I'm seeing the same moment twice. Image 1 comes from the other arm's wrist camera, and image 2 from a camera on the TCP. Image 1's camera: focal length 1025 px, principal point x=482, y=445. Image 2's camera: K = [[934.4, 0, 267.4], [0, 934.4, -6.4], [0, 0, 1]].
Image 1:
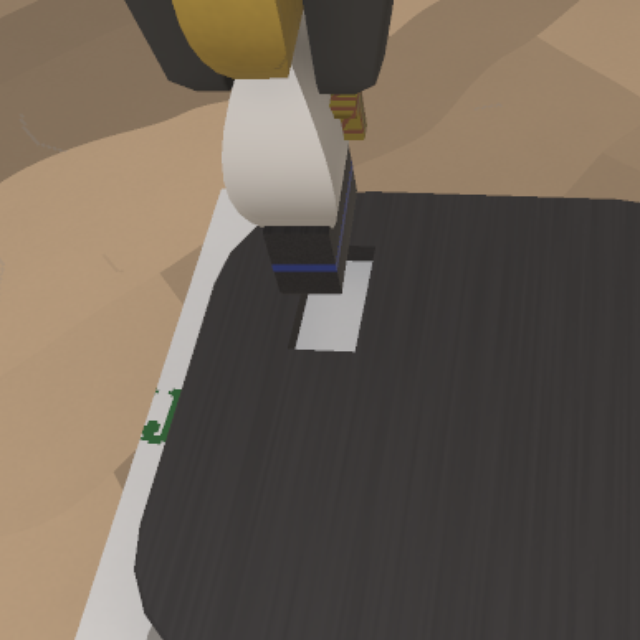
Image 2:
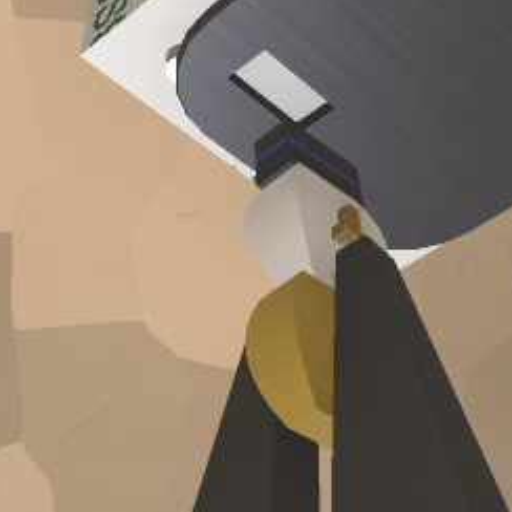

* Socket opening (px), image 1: x=333, y=296
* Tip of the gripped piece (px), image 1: x=321, y=244
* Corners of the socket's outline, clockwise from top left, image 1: x=312, y=244, x=375, y=246, x=354, y=351, x=287, y=348
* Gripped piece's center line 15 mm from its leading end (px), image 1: x=293, y=126
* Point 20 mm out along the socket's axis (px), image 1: x=300, y=158
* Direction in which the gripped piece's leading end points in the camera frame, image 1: [0.04, 0.55, 0.83]
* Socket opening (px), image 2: x=282, y=93
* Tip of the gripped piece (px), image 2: x=306, y=153
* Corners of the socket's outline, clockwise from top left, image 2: x=227, y=78, x=264, y=50, x=335, y=108, x=298, y=133
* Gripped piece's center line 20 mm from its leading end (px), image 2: x=320, y=269
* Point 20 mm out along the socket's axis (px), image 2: x=292, y=193
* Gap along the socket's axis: 11 mm
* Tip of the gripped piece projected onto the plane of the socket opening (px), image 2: x=299, y=100
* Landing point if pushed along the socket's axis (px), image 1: x=337, y=315
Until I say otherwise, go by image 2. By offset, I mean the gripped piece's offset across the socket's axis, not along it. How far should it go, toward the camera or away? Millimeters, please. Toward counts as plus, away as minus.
+2 mm
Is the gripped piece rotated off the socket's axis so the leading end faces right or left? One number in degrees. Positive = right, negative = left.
0
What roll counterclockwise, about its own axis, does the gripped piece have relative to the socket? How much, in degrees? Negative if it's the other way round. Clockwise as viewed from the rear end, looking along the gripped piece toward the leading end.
3
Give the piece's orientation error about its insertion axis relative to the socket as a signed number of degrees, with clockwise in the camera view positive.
-3°
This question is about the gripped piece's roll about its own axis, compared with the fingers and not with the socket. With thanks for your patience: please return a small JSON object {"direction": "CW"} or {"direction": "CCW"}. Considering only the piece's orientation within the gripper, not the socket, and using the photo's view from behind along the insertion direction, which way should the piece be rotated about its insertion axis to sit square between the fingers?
{"direction": "CW"}
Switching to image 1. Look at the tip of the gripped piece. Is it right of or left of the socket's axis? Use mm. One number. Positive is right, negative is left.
0
